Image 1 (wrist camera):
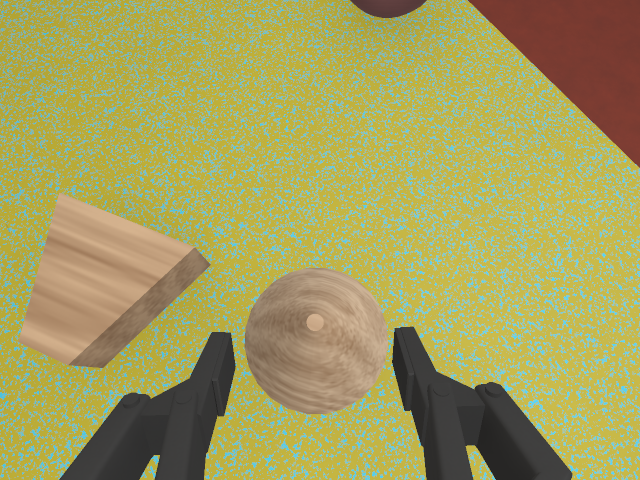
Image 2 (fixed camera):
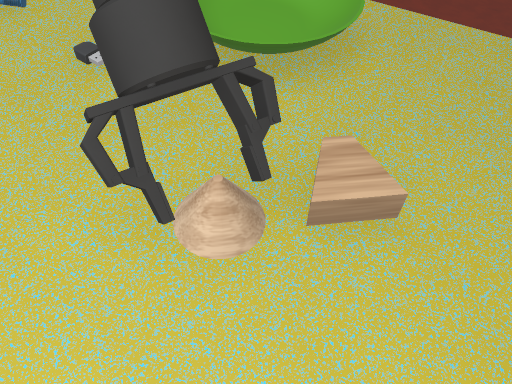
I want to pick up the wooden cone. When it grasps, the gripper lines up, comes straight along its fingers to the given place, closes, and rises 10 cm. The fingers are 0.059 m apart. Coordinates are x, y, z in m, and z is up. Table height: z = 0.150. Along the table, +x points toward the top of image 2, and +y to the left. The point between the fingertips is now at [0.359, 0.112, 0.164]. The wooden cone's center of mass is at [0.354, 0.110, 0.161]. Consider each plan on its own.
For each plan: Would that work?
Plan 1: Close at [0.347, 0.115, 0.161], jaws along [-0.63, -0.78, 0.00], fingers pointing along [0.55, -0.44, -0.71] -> No.
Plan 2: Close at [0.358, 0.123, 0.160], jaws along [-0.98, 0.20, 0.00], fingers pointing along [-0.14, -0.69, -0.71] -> No.
